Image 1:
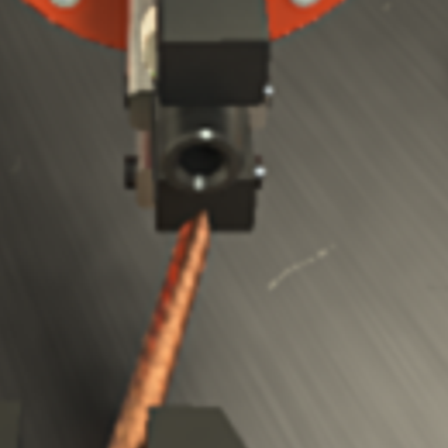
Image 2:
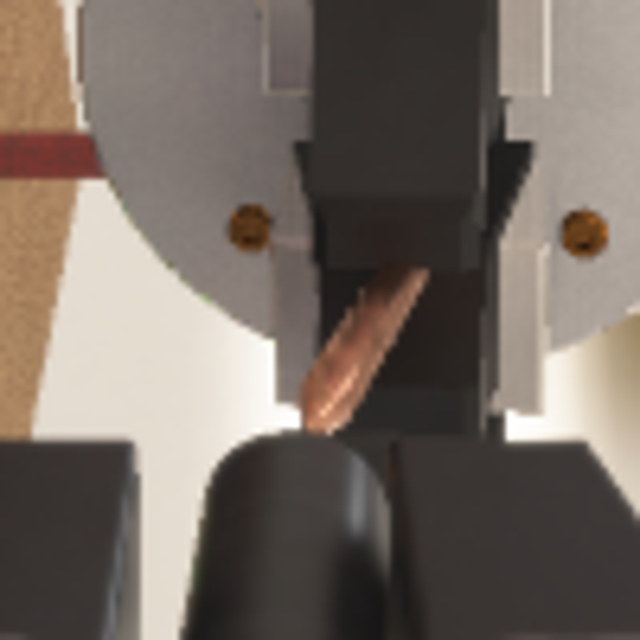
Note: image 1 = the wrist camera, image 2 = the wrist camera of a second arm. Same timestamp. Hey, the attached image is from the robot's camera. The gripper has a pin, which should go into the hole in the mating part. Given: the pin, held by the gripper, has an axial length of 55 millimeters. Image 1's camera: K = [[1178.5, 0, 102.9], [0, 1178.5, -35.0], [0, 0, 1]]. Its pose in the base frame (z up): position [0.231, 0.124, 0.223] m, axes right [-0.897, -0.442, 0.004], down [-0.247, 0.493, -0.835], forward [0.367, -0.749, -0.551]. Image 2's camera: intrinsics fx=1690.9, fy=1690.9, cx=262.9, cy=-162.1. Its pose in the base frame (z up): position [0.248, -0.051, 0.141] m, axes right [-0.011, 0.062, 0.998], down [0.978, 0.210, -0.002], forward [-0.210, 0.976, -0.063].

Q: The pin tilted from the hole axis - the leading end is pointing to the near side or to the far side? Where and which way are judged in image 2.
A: near side
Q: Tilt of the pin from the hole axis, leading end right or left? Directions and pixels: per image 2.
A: left
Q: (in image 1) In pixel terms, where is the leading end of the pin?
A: (202, 211)
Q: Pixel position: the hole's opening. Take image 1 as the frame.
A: (201, 166)
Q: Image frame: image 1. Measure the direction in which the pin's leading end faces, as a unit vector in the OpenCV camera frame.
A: [0.25, -0.38, 0.89]
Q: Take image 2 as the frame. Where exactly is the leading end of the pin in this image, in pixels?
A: (306, 431)
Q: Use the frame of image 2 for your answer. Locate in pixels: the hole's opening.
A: (294, 506)
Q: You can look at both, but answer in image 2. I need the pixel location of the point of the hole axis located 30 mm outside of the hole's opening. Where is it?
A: (319, 226)
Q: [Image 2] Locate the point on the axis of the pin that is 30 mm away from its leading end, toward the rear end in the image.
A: (394, 288)
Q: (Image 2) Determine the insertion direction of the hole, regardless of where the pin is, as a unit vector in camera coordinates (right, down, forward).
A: [-0.07, 0.23, -0.97]
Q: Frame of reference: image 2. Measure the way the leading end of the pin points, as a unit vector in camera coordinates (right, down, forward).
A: [-0.23, -0.01, -0.97]
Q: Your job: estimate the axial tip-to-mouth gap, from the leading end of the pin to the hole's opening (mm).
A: 6.9 mm
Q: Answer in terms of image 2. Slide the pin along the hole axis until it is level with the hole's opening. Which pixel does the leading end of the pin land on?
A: (299, 512)
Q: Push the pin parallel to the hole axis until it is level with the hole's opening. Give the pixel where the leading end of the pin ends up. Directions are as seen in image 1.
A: (198, 164)
